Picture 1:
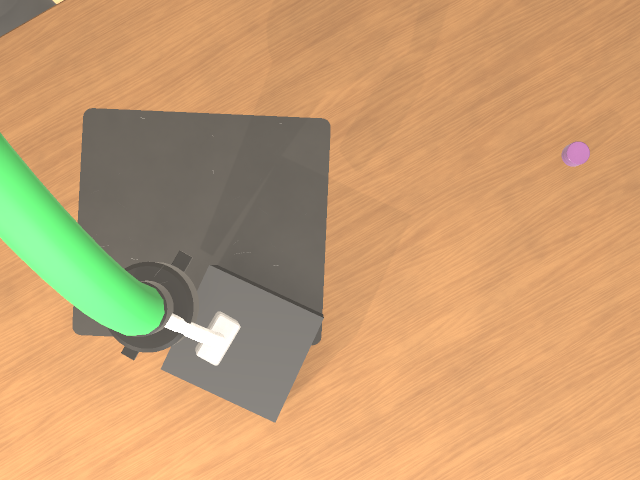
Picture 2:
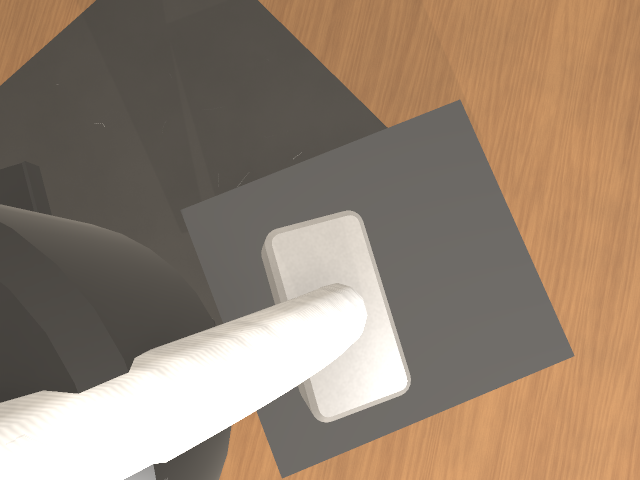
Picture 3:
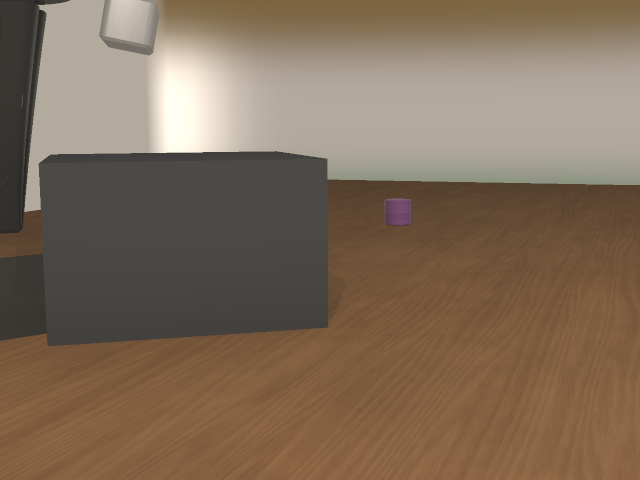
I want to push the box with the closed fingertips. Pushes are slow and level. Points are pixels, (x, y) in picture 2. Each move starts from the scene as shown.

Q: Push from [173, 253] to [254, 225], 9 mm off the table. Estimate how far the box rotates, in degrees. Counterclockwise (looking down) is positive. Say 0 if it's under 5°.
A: -13

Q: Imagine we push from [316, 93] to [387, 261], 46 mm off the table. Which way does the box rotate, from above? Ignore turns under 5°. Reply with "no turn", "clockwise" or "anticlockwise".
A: clockwise

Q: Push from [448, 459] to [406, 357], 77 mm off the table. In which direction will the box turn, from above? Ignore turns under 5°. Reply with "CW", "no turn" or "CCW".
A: no turn

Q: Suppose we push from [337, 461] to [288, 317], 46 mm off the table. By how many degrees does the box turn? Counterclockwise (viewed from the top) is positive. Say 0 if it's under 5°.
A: -32
